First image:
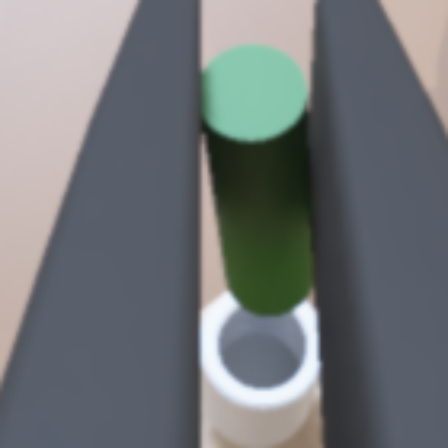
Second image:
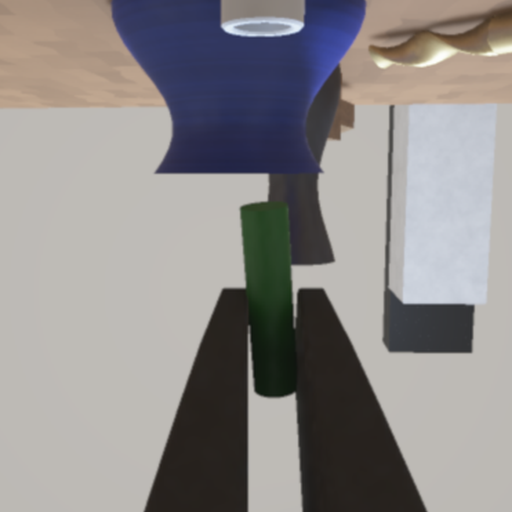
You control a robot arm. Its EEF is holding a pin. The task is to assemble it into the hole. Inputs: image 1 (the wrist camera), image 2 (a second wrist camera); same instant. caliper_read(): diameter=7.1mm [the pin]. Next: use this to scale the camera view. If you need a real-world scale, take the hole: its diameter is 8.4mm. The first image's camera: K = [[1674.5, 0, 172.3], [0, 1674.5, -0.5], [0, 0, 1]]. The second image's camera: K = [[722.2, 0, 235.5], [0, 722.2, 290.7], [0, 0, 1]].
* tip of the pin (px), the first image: (269, 275)
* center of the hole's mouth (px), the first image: (262, 344)
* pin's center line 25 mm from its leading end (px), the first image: (255, 124)
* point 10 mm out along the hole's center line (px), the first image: (266, 318)
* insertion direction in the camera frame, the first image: [0.02, 0.42, 0.91]
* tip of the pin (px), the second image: (263, 205)
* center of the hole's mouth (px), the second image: (262, 28)
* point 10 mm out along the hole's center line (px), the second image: (262, 101)
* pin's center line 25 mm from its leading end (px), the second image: (274, 362)
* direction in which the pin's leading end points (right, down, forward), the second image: [-0.08, -0.95, -0.30]
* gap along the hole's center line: 25.0 mm
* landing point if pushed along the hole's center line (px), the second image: (264, 28)
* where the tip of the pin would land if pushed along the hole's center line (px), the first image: (260, 346)
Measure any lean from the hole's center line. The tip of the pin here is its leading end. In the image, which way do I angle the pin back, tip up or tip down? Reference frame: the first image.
Tip up
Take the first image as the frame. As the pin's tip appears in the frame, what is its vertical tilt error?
Tip tilted down
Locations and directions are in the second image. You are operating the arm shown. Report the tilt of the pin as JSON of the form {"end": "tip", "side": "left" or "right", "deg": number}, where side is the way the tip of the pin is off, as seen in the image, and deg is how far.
{"end": "tip", "side": "left", "deg": 4}
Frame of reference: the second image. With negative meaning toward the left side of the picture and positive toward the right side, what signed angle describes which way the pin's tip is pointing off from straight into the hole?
-4°
